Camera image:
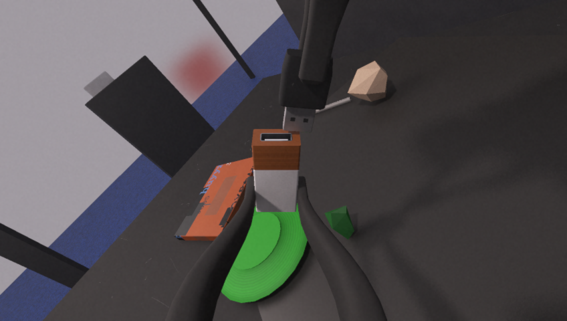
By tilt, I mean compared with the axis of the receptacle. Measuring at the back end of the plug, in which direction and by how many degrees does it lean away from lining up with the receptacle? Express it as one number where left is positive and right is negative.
-6°

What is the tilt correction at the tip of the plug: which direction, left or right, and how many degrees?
Right, 6°

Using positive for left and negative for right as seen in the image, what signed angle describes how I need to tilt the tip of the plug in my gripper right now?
-6°

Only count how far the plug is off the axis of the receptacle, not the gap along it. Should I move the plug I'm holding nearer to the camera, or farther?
I should move it nearer.

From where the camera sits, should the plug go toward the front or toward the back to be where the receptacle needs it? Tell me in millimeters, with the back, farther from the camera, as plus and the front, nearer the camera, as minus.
-3.7 mm

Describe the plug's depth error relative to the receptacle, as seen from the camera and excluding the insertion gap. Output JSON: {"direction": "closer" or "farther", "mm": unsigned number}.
{"direction": "farther", "mm": 3.7}

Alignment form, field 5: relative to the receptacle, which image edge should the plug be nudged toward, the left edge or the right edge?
Left edge

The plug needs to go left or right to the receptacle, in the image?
Left
